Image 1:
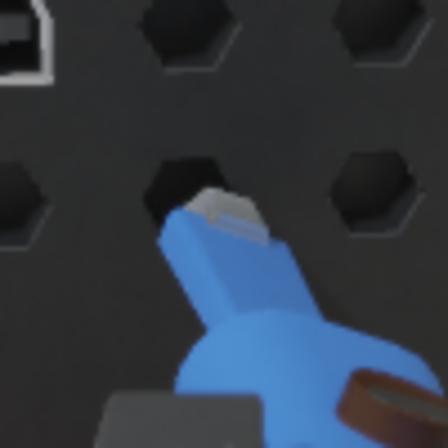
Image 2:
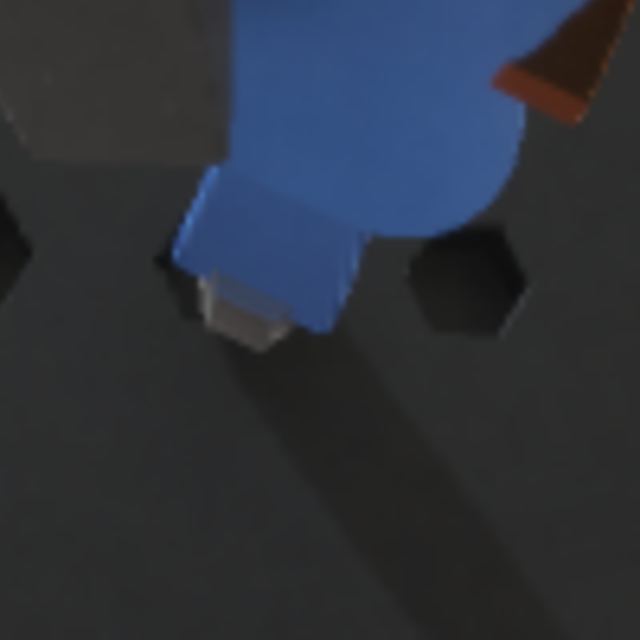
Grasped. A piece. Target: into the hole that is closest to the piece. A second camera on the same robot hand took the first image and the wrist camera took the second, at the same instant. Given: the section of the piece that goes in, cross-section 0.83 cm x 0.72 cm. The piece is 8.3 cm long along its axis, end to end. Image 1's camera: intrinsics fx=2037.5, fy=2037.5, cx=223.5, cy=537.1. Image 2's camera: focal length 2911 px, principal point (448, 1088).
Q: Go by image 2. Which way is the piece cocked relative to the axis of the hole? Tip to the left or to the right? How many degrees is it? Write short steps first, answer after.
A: Tip at (250, 297)
50 mm back along its center line: (350, 57)
If it were straight, that would be at (311, 78)
The difference has a component of 38.7 px to the right
At about 19.31 px/mm, that's 38.7 / 19.31 = 2.0 mm
Its rear end leans asin(2.0 / 50) = 2° that way, so its tip points to the left
So: 2° left

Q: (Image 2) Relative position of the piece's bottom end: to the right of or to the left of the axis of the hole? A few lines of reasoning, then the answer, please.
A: Tip at (250, 297), hole at (221, 264)
Gap along the axis ≈ 0.3 mm
Pushed straight in, it lands at (250, 298)
Its miss has a component of 28.4 px to the right
Scale that way ≈ 14.58 px/mm
Offset = 28.4 / 14.58 = 1.9 mm
So: Right

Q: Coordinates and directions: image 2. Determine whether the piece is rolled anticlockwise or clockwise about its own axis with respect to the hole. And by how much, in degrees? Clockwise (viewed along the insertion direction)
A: 22° clockwise

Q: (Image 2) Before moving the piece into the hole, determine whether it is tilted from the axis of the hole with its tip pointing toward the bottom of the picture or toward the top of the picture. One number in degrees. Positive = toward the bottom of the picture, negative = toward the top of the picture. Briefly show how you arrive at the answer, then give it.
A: Tip at (250, 297)
50 mm back along its center line: (350, 57)
If it were straight, that would be at (311, 78)
The difference has a component of 23.2 px toward the top of the picture
At about 19.63 px/mm, that's 23.2 / 19.63 = 1.2 mm
Its rear end leans asin(1.2 / 50) = 1° that way, so its tip points toward the bottom of the picture
So: +1

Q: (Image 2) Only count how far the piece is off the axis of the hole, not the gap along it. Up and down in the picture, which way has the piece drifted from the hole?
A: Down

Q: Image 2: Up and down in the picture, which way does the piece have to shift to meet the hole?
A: Up

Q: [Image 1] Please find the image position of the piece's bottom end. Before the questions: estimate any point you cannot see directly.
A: (212, 224)

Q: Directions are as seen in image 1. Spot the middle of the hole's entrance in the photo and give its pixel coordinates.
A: (190, 201)

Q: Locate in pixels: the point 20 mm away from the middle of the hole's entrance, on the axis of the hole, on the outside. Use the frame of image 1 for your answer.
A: (215, 276)

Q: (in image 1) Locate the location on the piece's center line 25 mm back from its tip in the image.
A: (260, 315)

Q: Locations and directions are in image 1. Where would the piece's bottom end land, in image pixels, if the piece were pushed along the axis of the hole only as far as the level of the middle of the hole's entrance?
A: (212, 223)

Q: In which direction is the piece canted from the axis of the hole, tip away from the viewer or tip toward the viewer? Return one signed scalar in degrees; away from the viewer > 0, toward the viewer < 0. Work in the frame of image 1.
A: +1

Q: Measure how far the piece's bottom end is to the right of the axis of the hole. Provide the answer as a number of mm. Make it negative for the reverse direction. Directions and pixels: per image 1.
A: +1.2

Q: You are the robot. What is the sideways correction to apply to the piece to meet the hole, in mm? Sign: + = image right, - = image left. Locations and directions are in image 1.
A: -1.2 mm
